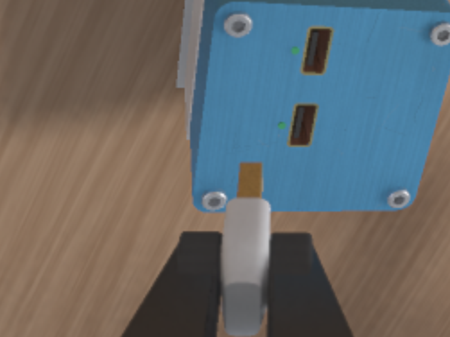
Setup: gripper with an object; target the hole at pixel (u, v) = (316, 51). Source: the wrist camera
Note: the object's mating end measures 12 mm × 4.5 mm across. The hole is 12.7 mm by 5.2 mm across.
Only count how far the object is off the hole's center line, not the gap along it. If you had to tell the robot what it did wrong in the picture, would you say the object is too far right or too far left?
I'd say it's too far left.
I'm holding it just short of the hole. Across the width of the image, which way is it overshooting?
To the left.
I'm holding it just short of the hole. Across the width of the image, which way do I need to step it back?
To the right.
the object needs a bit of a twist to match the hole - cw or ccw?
cw
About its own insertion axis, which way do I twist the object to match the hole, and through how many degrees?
Clockwise, through 6 degrees.
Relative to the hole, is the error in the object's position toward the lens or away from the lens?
Away from the lens
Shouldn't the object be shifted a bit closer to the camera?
Yes
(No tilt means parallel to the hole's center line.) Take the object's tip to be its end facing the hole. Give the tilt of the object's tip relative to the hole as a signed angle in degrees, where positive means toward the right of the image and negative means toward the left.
+8°
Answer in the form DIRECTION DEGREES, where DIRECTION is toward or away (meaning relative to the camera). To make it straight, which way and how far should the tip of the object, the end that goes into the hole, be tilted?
toward 5
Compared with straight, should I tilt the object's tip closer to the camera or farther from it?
Closer to the camera.
